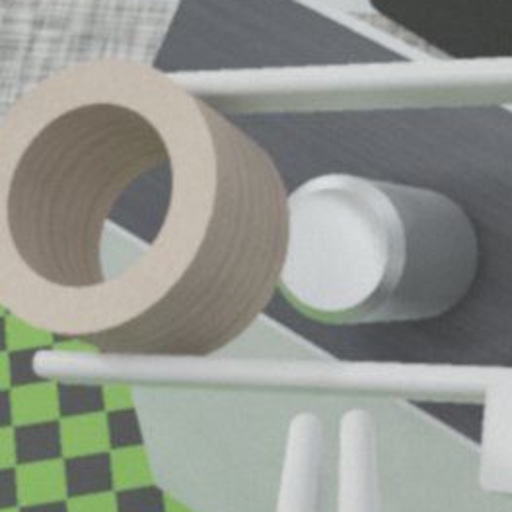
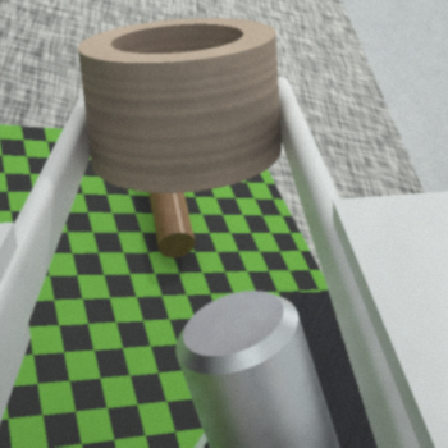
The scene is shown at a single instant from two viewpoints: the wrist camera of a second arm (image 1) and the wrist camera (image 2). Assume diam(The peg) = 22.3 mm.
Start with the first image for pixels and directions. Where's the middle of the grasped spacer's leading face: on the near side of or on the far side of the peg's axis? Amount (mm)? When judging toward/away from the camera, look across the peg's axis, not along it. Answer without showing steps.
10 mm to the far side

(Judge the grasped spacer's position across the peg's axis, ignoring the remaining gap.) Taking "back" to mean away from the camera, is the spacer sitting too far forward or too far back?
too far back

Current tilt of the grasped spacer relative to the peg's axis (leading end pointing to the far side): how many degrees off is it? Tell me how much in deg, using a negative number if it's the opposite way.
1

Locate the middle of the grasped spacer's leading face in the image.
(174,240)

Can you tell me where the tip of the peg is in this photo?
(330,249)

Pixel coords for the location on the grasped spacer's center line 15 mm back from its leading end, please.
(116,209)

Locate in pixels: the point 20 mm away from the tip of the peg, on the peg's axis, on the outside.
(269,245)

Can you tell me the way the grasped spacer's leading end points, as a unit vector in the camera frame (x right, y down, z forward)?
[0.35, 0.17, 0.92]

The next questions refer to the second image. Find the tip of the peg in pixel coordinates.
(233,321)

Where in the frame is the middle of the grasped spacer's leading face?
(186,154)

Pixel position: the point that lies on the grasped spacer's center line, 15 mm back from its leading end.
(180,73)

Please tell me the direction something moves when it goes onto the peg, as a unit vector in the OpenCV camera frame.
[0.30, 0.93, 0.22]

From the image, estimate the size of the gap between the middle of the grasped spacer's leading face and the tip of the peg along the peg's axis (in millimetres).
28

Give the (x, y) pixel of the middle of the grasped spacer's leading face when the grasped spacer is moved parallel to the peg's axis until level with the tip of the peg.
(232,291)

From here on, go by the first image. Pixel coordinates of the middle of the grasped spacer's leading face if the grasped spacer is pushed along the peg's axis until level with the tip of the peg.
(271,246)

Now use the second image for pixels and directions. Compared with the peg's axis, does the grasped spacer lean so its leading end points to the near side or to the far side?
far side

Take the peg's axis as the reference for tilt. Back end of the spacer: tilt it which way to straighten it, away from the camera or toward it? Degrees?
Away from the camera, 3°
